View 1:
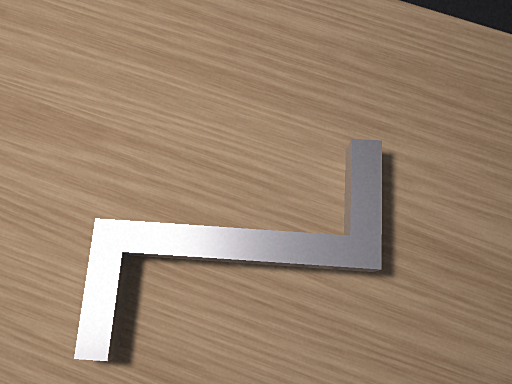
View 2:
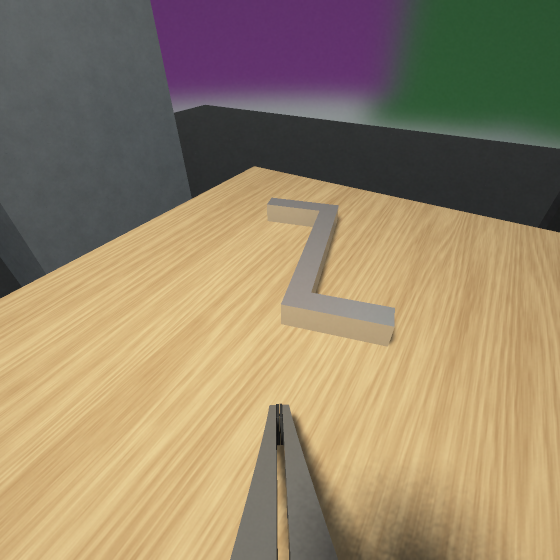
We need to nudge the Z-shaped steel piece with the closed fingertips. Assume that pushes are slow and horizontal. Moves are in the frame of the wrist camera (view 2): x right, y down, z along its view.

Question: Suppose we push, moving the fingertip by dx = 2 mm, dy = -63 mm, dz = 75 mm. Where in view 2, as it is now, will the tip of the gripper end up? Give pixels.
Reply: (282, 281)

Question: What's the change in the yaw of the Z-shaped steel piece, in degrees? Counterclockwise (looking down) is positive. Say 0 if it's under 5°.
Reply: -6

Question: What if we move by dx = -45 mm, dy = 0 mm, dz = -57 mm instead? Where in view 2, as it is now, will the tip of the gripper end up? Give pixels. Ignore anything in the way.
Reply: (120, 506)
